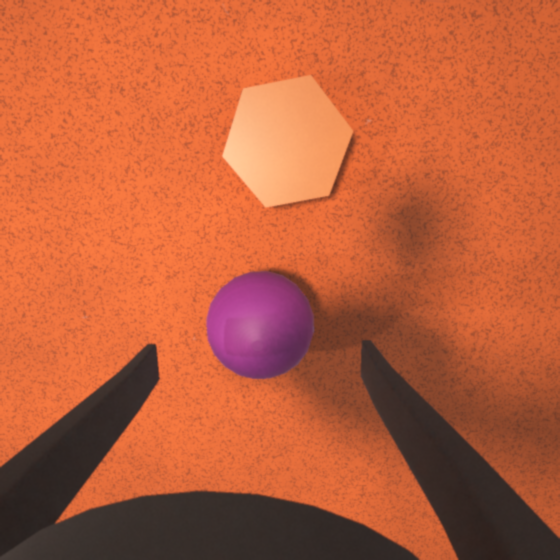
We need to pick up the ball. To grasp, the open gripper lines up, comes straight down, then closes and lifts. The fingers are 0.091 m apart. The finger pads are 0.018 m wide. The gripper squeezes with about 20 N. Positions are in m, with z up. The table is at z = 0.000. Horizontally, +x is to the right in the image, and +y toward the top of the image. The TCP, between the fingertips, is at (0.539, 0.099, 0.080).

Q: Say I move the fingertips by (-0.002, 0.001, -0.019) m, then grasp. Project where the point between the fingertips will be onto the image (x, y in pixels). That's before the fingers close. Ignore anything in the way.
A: (256, 341)

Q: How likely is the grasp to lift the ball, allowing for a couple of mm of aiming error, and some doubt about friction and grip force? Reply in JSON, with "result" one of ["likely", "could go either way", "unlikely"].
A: {"result": "unlikely"}
